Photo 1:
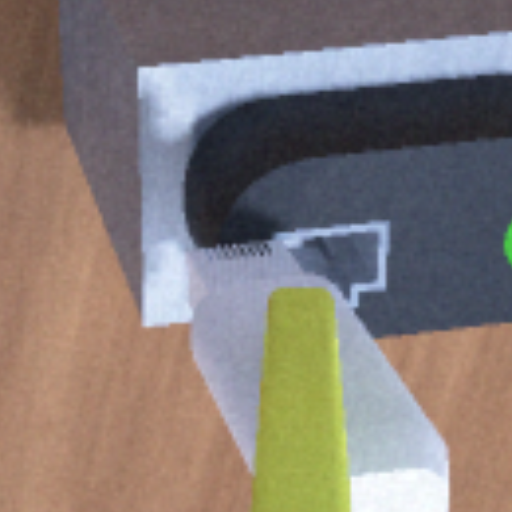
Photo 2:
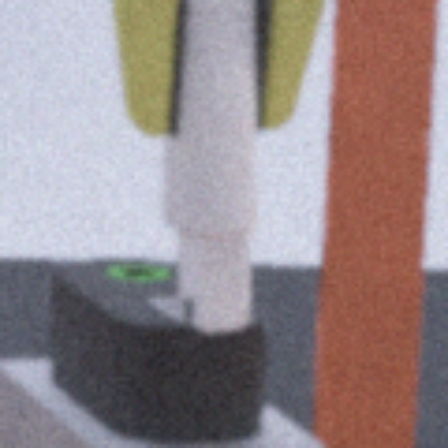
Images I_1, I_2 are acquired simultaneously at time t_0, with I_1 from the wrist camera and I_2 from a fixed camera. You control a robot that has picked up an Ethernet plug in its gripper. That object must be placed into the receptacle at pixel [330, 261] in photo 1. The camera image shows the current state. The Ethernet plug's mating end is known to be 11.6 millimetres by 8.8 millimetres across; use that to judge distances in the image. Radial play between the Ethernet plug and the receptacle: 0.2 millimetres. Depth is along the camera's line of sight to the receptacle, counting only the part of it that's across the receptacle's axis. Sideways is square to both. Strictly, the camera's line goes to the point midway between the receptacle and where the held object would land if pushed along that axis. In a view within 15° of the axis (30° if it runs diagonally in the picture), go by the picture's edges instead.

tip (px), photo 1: [233, 269]
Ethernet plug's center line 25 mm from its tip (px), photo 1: [290, 365]
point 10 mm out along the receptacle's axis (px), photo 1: [353, 301]
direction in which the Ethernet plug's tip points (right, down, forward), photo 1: [-0.21, -0.49, 0.85]
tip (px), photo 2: [211, 322]
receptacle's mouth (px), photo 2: [190, 308]
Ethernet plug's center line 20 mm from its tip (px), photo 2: [209, 195]
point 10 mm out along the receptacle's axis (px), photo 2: [192, 246]
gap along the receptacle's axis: 0.4 mm
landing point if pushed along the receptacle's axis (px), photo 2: [211, 325]
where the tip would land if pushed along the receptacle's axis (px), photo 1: [232, 268]
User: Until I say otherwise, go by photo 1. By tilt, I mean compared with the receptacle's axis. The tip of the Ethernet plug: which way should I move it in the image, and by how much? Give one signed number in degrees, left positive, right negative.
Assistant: -2°
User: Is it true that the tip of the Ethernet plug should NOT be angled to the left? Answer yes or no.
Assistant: yes
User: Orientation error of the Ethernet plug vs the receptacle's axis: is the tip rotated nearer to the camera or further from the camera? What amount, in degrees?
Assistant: 2 deg further
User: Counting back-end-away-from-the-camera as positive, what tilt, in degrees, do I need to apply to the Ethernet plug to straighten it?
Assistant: 2 degrees
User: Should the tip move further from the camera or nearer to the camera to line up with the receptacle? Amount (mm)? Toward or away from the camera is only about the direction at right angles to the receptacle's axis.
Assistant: 5.8 mm further
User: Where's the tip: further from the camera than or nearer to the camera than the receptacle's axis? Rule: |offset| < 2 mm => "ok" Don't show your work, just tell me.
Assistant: nearer
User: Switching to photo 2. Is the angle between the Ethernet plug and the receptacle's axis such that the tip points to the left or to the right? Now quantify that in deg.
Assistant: 3 deg right
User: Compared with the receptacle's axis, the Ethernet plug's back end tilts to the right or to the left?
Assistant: left
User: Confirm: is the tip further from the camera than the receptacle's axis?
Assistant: no
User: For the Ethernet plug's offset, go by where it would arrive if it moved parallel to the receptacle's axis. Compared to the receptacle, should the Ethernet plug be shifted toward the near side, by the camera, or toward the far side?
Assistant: Toward the far side, 11.5 mm.
